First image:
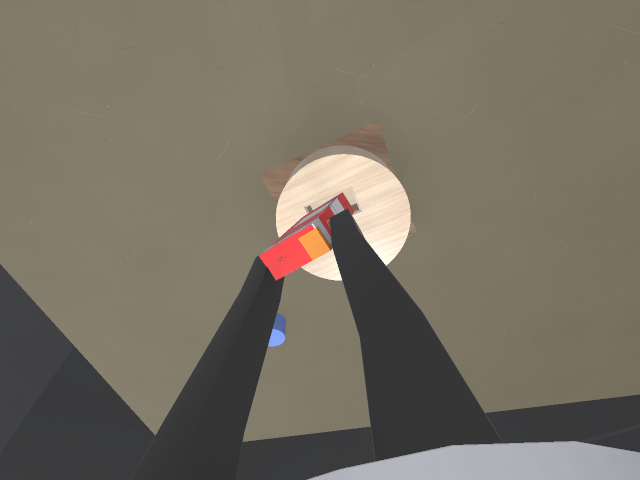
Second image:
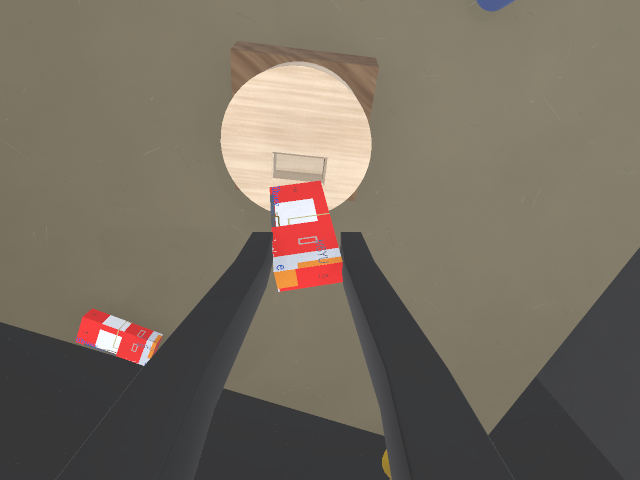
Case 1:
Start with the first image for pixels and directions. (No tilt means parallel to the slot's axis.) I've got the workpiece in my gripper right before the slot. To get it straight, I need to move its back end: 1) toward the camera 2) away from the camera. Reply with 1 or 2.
2
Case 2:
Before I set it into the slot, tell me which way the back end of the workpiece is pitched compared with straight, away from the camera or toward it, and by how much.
Toward the camera by 5°
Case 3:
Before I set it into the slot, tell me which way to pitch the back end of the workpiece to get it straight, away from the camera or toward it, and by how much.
Away from the camera by 5°
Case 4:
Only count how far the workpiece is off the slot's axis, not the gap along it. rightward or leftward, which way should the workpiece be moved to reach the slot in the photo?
rightward
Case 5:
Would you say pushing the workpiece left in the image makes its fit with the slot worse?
Yes
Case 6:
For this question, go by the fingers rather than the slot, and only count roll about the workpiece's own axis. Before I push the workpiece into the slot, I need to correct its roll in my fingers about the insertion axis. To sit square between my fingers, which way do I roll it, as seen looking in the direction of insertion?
Clockwise
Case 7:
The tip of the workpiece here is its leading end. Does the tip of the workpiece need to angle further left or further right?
Further left
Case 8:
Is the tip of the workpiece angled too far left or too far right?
Too far right
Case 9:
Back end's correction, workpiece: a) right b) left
a
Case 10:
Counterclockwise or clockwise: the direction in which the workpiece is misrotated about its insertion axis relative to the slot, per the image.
counterclockwise
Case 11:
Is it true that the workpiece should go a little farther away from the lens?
Yes
